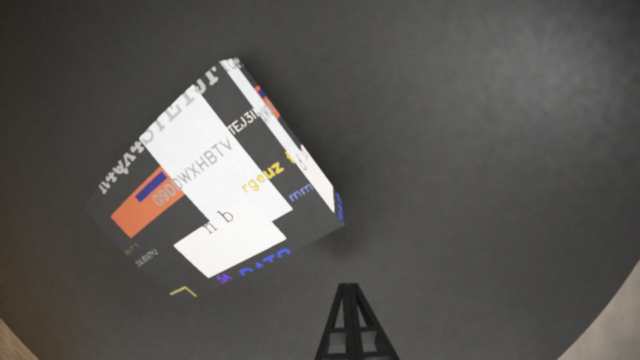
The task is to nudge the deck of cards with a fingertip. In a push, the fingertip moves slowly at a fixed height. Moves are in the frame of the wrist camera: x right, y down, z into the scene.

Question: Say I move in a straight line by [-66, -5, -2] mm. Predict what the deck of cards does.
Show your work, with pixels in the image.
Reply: The push goes from [347, 286] to [191, 271].
In the image, it goes mostly left.
The center of mass is at [196, 204].
The push's line passes below the center of mass.
Pushing left, below the center of mass, turns it clockwise.
Answer: It slides, and turns clockwise by about 15° (seen from above).

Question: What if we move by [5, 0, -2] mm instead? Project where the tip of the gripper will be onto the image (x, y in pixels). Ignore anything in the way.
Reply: [360, 288]

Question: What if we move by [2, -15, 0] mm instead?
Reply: [354, 251]

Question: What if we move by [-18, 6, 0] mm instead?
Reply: [303, 300]

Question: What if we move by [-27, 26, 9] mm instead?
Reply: [285, 329]

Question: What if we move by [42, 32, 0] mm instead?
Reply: [435, 341]
